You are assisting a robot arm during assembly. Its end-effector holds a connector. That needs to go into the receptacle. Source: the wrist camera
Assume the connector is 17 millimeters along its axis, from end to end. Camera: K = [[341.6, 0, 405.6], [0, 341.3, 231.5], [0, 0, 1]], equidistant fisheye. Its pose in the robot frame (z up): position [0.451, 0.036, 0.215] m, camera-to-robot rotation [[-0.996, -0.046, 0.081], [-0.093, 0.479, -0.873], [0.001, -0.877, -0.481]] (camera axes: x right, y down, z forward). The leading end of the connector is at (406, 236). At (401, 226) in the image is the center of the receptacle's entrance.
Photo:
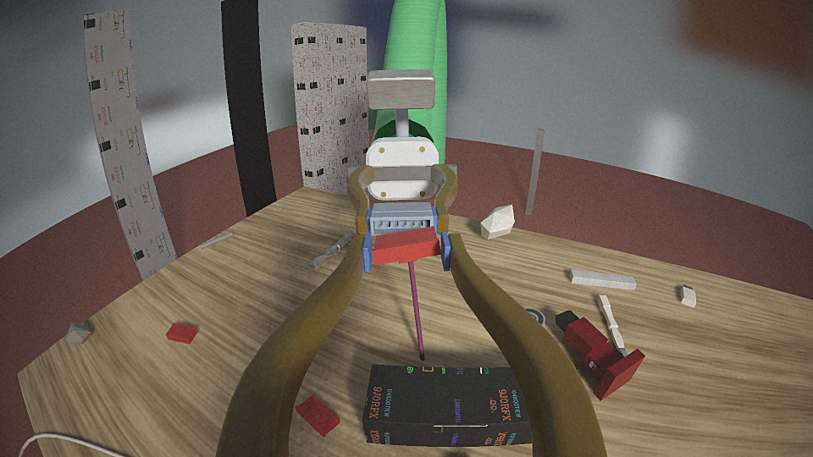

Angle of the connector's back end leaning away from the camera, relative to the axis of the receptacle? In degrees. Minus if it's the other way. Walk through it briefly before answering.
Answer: If it were straight, the connector would be seen about 25° from end-on
It's seen about 25° from end-on
Its back end leans 25 - 25 = 0°
Answer: 0
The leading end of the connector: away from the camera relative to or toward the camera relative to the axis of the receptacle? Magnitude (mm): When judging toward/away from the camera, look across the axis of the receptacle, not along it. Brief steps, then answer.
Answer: Leading end at (406, 236), receptacle at (401, 226)
Gap along the axis ≈ 11.0 mm
Pushed straight in, it lands at (406, 227)
Its miss has a component of 0.8 px away from the camera
Scale that way ≈ 1.81 px/mm
Offset = 0.8 / 1.81 = 0.4 mm
Answer: Away, 0.4 mm
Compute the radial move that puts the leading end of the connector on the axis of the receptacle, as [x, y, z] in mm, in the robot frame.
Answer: [2.1, 0.2, 0.5]
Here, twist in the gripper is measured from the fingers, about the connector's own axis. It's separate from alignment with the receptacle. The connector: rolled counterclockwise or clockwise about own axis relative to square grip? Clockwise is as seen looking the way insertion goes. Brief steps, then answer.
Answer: Across its leading end, its midline runs from (377, 241) to (435, 231)
Square in the fingers, that would run from (376, 237) to (435, 236)
So it's rolled about 9° counterclockwise
Answer: Counterclockwise
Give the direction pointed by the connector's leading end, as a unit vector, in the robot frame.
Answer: [0.10, -0.99, -0.09]
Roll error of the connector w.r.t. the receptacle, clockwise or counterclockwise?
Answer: Counterclockwise
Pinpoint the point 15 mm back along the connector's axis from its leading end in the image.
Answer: (406, 250)
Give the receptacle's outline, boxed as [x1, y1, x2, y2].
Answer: [373, 219, 430, 234]
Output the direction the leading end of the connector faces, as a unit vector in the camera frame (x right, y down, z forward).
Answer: [-0.01, -0.40, 0.92]
